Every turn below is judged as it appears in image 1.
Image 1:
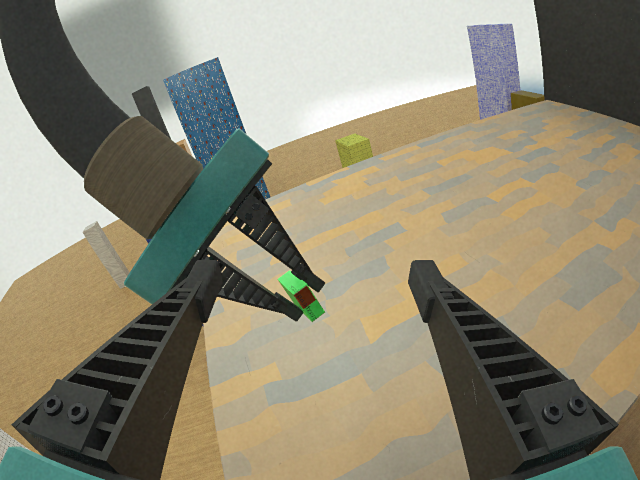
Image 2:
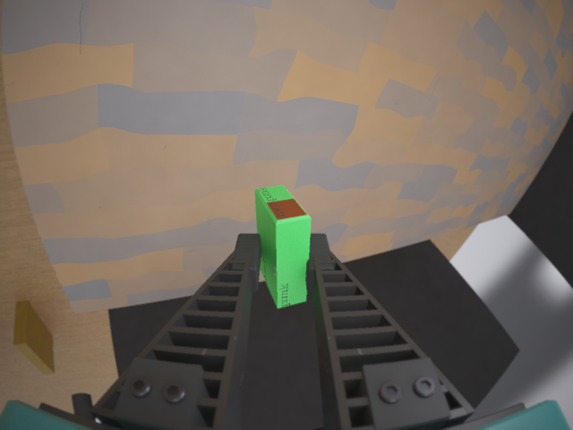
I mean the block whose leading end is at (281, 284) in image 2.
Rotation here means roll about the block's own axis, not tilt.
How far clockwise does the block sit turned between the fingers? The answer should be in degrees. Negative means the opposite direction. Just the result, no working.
19.0

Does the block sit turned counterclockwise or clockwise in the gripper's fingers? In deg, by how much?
clockwise, 19.0°
